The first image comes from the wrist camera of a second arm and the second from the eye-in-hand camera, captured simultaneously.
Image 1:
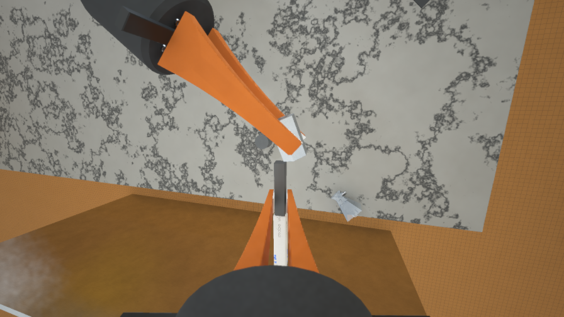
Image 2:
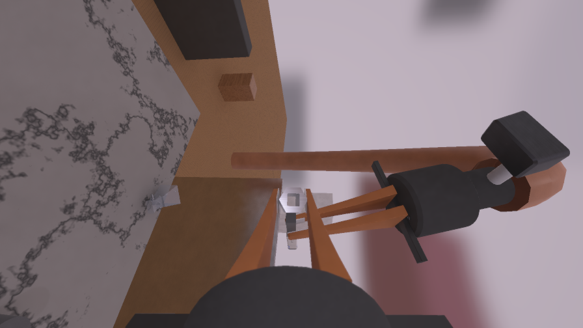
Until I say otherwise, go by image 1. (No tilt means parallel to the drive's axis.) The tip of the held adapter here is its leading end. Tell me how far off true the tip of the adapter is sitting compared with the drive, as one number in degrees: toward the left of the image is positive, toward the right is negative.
-20°

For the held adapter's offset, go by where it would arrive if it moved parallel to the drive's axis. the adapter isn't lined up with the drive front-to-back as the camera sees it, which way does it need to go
back, away from the camera

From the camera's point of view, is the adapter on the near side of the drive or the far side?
The near side.

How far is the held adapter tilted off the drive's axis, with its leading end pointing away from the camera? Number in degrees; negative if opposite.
2

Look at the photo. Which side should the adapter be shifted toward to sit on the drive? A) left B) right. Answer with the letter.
A

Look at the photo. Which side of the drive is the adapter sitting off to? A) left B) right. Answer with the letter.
B
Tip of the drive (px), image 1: (280, 162)
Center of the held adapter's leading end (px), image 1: (295, 156)
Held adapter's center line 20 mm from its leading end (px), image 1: (287, 134)
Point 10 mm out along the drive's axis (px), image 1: (280, 150)
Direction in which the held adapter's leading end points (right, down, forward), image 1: [0.35, 0.89, 0.28]
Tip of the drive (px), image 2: (290, 217)
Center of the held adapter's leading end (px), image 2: (290, 201)
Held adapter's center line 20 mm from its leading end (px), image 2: (292, 200)
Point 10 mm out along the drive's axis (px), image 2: (290, 214)
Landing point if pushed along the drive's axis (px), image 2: (290, 204)
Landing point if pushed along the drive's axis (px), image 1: (295, 162)
